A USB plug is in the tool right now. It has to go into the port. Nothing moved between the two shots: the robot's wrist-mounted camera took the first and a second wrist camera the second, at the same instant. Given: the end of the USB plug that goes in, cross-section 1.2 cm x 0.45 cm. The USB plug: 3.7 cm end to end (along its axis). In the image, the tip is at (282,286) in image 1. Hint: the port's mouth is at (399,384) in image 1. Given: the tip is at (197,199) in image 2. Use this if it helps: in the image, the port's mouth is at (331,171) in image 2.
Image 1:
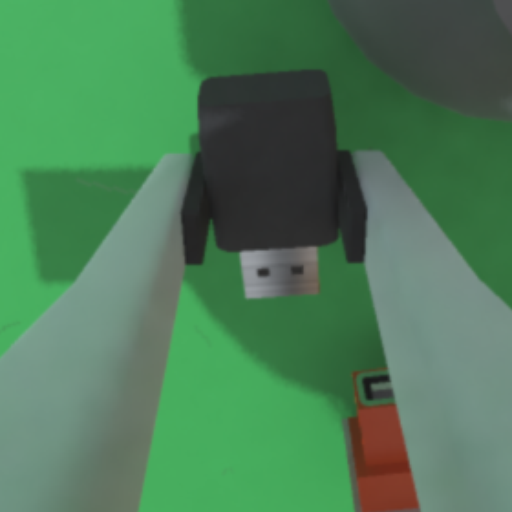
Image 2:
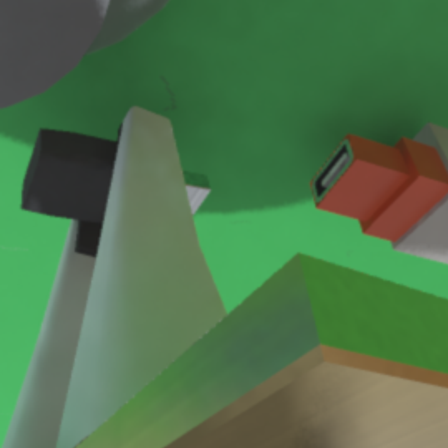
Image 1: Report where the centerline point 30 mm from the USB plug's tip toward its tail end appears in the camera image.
(267,131)

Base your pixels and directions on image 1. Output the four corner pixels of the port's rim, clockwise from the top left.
(361,377), (431,369), (439,392), (365,401)

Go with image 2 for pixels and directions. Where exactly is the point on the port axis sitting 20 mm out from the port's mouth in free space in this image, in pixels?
(247,147)

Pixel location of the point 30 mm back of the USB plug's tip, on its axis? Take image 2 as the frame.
(66,176)

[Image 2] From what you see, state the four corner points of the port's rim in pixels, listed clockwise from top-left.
(345,143), (350,159), (318,199), (314,182)

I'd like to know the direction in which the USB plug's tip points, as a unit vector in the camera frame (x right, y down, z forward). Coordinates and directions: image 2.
[0.89, 0.16, 0.42]

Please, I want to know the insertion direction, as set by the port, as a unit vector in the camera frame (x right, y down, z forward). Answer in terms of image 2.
[0.94, 0.24, 0.25]

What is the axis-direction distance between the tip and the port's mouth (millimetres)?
24.3 mm

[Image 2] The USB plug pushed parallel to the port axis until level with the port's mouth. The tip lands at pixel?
(293,223)

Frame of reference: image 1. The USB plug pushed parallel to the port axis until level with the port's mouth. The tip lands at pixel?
(302,401)

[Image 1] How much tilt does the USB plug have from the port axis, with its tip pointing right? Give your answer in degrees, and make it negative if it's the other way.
-5

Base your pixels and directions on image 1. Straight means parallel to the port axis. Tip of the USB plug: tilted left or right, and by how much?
Left by 5°

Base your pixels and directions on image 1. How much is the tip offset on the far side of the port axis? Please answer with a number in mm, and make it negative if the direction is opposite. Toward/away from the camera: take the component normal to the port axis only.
-1.3

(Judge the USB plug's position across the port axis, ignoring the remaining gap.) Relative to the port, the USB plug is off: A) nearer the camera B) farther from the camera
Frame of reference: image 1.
A

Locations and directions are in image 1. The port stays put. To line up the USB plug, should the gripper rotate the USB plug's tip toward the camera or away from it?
Rotate the tip 10° toward the camera.

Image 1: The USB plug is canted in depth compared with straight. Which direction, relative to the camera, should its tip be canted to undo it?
Toward the camera
